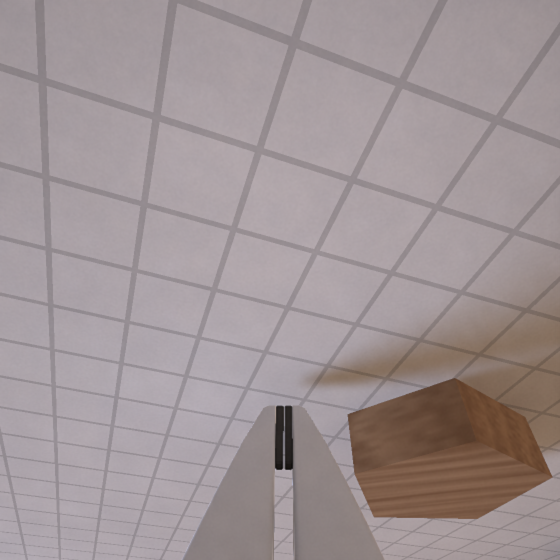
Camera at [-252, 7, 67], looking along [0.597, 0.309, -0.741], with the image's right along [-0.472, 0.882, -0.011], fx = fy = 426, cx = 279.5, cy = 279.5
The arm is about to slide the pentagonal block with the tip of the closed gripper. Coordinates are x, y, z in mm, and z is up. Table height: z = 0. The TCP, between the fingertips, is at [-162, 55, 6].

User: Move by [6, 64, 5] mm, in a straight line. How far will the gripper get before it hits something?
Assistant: About 15 mm
